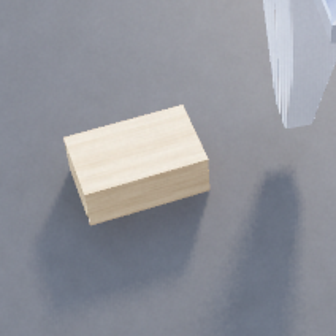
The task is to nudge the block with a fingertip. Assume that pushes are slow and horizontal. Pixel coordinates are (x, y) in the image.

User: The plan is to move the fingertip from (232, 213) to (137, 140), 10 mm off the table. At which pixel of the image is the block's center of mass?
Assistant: (137, 164)

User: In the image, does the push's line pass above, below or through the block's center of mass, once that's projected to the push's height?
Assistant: Above it

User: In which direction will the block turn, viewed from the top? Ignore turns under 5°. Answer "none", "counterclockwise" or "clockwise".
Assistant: counterclockwise
